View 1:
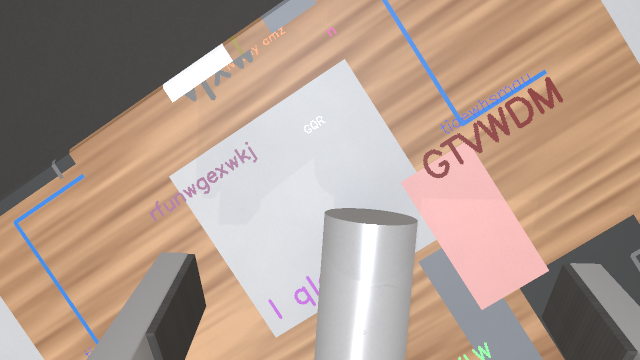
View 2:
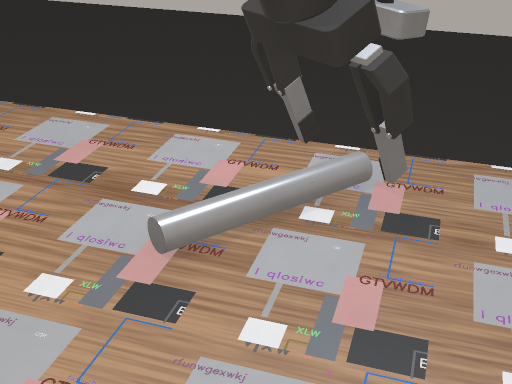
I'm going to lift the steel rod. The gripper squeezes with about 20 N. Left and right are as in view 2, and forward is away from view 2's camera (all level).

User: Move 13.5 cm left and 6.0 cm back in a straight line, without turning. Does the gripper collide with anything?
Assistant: No.
